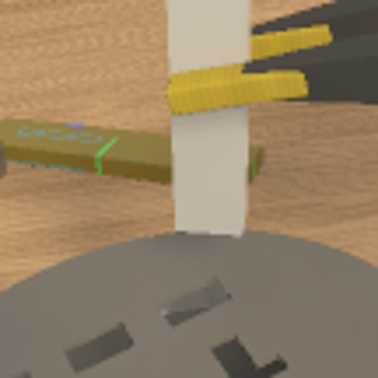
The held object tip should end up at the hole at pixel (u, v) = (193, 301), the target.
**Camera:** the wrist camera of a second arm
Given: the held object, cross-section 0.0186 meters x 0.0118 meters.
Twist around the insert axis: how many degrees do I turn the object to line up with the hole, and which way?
32°, counterclockwise

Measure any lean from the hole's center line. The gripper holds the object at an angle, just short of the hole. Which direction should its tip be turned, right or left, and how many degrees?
Right, 13 degrees

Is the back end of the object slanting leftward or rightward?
It slants rightward.

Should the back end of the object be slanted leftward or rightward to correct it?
It should be slanted leftward.

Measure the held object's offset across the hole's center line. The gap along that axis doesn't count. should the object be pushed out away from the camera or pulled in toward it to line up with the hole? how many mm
pulled in toward the camera, 11 mm

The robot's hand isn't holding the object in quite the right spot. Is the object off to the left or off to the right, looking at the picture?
It's off to the right.

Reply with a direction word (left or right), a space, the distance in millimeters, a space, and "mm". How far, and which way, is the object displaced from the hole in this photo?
right 11 mm

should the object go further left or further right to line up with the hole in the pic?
further left
